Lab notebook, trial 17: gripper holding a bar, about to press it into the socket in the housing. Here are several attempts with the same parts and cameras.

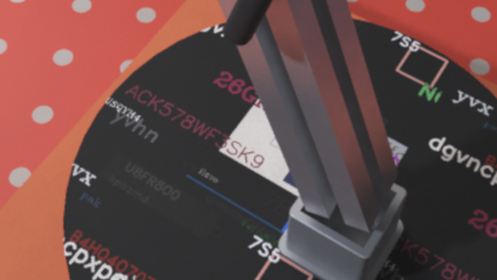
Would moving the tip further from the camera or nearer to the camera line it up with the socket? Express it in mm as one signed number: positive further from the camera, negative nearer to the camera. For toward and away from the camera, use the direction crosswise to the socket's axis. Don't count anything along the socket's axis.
+0.1

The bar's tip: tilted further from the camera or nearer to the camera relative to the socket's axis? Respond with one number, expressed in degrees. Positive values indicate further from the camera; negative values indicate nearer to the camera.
-1

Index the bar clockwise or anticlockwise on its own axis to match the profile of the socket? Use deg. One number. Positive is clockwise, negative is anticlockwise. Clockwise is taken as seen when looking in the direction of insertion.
+3
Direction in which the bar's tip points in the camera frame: [0.27, 0.70, 0.66]
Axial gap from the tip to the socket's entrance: 5.8 mm

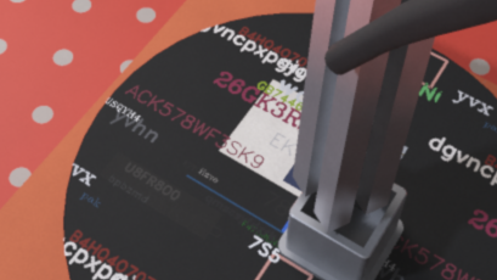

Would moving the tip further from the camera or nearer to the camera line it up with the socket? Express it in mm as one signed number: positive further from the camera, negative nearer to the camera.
-1.2

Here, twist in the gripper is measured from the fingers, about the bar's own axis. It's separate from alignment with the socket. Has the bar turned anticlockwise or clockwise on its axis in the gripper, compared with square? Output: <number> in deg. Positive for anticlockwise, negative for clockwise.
-30

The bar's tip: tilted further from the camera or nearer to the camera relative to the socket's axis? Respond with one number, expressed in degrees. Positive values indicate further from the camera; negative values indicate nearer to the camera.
0

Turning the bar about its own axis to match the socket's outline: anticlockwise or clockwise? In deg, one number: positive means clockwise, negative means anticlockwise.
-30
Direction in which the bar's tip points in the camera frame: [-0.03, 0.66, 0.76]
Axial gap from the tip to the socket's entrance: 2.9 mm

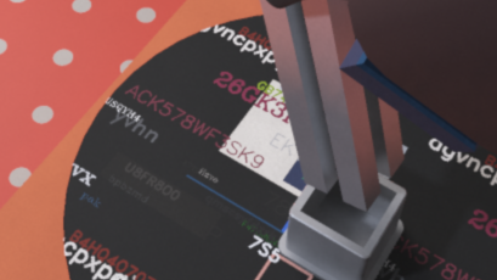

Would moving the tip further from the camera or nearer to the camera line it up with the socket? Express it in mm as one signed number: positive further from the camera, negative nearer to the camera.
-0.1

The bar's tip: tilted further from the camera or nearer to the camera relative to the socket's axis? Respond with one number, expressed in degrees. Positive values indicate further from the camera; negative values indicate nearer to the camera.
-5

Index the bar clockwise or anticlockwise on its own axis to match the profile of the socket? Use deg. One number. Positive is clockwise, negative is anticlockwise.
-3
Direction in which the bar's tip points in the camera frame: [0.19, 0.74, 0.64]
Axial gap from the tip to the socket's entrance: 17.1 mm

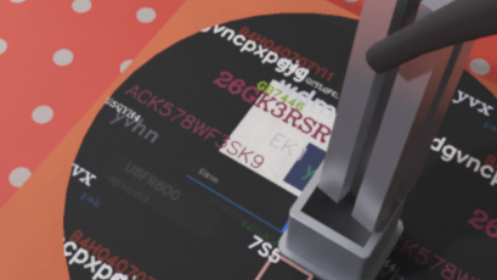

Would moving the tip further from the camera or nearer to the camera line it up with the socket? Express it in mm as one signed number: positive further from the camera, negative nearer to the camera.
-4.8

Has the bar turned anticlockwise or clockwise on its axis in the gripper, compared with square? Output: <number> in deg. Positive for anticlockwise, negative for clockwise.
0

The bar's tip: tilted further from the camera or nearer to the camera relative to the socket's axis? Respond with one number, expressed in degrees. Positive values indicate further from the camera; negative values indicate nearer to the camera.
+3

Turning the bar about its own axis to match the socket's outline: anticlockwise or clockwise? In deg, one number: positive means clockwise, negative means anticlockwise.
-11
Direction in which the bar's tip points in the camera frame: [-0.05, 0.61, 0.79]
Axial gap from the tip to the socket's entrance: 2.6 mm

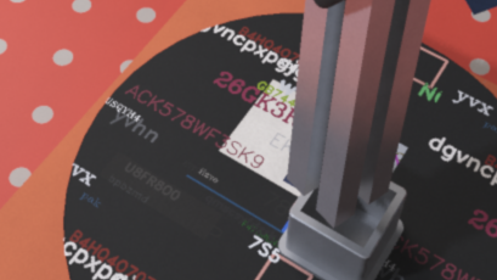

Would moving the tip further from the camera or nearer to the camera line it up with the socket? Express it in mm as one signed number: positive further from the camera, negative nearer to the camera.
+2.9

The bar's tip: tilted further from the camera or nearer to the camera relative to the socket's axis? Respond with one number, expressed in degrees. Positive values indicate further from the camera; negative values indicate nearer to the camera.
-6

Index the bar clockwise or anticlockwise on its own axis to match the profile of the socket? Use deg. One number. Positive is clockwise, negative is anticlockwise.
-20
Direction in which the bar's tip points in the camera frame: [-0.03, 0.73, 0.68]
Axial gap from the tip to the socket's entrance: 12.7 mm

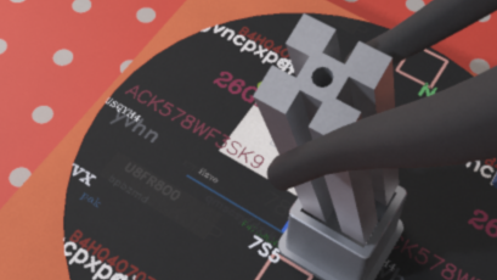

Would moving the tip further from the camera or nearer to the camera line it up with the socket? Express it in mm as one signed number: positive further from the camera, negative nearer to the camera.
+0.1

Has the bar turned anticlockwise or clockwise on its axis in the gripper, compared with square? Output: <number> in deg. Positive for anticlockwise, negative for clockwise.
0

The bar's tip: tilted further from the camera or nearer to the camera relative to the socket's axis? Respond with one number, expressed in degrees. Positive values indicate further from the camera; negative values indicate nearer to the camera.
+18

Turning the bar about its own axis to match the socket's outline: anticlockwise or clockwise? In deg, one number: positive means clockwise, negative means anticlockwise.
0
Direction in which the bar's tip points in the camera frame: [0.16, 0.42, 0.89]
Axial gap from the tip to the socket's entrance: 3.4 mm

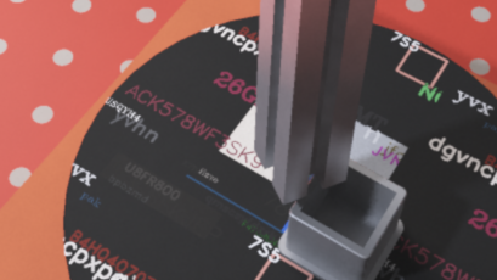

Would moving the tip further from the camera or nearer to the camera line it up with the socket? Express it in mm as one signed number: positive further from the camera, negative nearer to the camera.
-6.1

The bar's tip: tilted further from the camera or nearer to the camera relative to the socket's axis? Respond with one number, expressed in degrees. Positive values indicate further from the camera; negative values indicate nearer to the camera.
-2

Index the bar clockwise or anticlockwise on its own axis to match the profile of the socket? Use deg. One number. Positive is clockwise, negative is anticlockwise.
-33
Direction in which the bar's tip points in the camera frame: [-0.01, 0.68, 0.73]
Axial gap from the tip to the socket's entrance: 4.5 mm

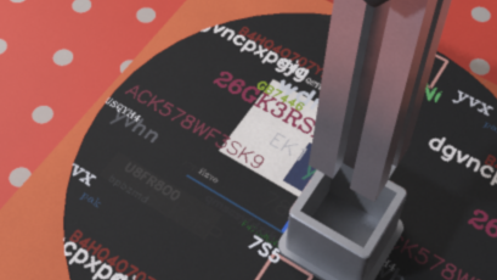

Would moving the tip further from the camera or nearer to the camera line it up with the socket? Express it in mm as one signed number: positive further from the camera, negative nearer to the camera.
0.0

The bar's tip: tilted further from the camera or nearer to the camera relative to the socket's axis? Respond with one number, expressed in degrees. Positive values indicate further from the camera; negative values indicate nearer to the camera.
0

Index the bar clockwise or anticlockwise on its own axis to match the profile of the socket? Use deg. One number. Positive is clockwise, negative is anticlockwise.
0
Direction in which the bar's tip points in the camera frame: [-0.03, 0.66, 0.76]
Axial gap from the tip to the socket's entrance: 25.3 mm
